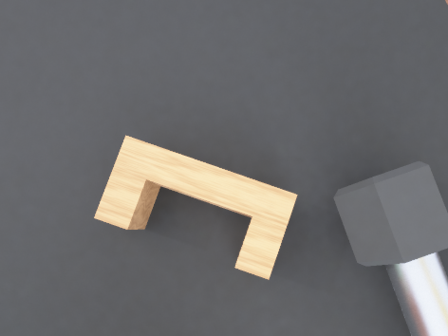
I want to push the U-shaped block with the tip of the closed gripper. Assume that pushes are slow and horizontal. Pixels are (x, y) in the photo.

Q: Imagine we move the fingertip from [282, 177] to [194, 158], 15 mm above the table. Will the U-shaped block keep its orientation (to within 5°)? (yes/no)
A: yes
